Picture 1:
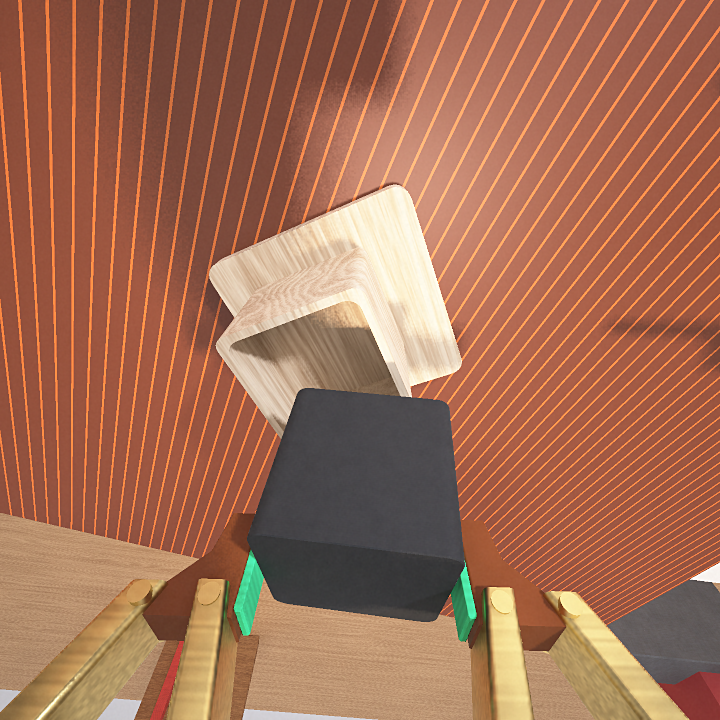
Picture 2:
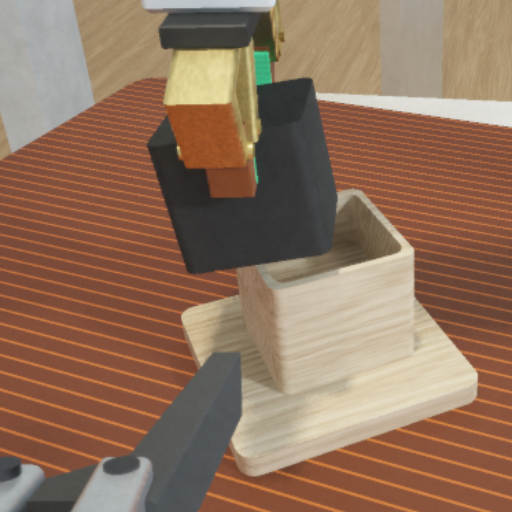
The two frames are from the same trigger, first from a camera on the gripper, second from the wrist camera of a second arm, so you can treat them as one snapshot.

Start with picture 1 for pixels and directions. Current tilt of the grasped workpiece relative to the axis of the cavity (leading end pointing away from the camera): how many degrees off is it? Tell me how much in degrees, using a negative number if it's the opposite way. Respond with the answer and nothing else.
-9
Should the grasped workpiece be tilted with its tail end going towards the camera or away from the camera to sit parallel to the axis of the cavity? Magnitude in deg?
Towards, 9°
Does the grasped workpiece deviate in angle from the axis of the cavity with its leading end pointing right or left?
Right
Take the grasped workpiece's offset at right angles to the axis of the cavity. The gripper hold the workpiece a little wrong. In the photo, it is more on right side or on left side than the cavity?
Right side
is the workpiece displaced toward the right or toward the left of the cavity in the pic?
toward the right
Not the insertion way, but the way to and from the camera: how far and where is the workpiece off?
15 mm too far from the camera
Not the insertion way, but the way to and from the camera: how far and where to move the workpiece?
15 mm closer to the camera
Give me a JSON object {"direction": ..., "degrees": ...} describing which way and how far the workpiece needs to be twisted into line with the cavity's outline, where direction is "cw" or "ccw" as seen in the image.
{"direction": "ccw", "degrees": 24}
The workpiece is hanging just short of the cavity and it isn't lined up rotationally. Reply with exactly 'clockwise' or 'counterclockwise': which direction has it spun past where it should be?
clockwise
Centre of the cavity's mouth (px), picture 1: [319, 379]
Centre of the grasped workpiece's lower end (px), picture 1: [370, 440]
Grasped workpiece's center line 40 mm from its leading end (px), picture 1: [355, 566]
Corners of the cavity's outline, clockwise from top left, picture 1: [223, 346], [356, 296], [406, 409], [291, 443]
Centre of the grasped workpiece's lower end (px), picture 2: [266, 231]
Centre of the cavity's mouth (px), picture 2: [318, 234]
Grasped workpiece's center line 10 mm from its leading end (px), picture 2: [259, 205]
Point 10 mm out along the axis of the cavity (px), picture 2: [317, 211]
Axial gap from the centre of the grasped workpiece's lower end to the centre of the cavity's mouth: 1.3 cm
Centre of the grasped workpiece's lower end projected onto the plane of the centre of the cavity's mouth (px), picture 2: [270, 263]
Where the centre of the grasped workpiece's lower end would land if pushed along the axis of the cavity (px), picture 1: [370, 415]
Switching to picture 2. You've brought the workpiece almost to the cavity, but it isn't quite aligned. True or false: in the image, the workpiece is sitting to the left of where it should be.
True
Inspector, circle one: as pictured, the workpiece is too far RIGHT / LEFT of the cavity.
Left
